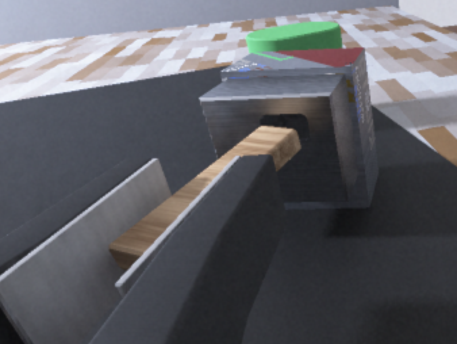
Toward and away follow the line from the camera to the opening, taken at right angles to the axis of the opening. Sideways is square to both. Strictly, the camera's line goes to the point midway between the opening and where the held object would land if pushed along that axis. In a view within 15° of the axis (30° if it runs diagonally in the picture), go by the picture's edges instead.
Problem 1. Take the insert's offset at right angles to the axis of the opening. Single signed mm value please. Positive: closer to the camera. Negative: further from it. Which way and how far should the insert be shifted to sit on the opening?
0.6
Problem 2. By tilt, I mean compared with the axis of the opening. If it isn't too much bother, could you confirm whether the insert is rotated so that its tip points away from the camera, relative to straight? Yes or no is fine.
No
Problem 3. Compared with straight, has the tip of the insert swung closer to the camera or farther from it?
closer
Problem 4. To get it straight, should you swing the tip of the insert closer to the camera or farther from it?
farther
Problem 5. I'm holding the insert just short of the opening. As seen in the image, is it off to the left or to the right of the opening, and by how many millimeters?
To the right, 0.8 mm
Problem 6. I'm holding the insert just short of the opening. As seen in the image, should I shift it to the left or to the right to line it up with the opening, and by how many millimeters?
To the left, 0.8 mm
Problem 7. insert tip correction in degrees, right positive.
-7
